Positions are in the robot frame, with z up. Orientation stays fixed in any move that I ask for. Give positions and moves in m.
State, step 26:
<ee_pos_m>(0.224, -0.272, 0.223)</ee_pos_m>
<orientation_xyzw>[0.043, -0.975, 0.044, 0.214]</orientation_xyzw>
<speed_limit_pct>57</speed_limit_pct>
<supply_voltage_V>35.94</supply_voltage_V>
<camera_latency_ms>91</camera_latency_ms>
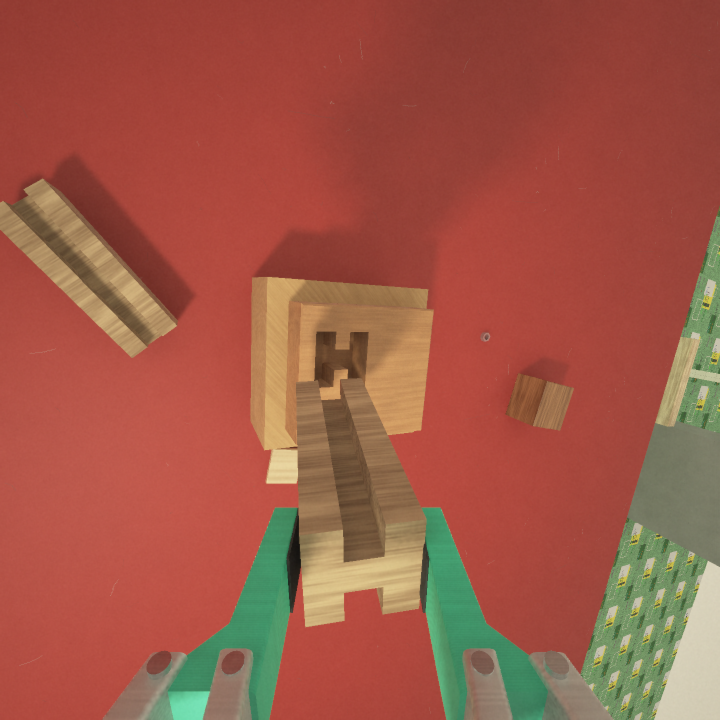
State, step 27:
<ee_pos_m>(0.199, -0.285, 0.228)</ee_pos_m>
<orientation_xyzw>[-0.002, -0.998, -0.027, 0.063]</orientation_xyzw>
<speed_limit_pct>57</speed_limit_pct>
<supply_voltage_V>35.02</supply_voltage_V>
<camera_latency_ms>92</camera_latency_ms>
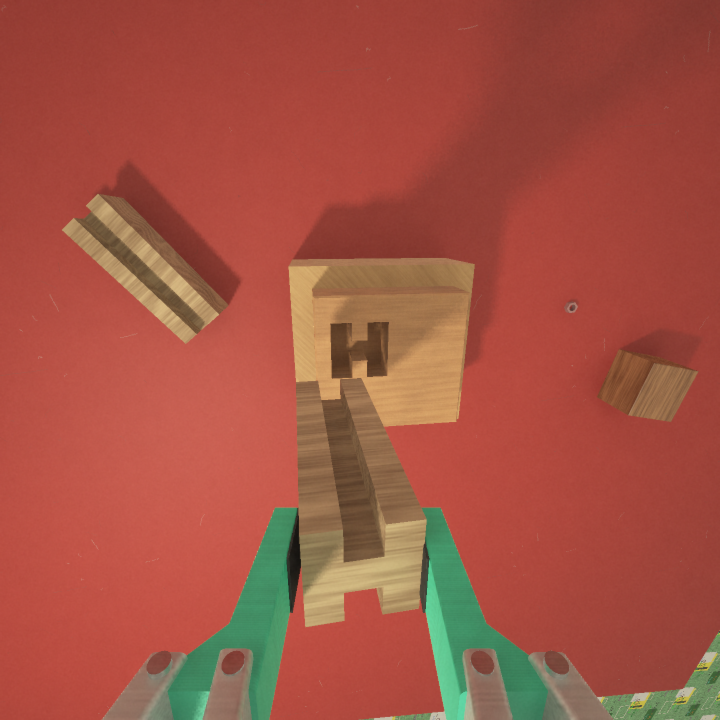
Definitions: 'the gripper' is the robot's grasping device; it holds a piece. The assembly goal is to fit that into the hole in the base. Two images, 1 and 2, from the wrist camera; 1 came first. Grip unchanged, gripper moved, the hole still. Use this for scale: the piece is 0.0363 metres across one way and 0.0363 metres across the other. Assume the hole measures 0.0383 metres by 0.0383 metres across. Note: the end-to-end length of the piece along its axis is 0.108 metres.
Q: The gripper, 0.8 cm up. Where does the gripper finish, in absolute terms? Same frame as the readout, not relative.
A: (0.199, -0.285, 0.236)
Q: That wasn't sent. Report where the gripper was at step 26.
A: (0.224, -0.272, 0.223)
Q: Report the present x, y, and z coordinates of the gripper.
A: (0.199, -0.285, 0.228)
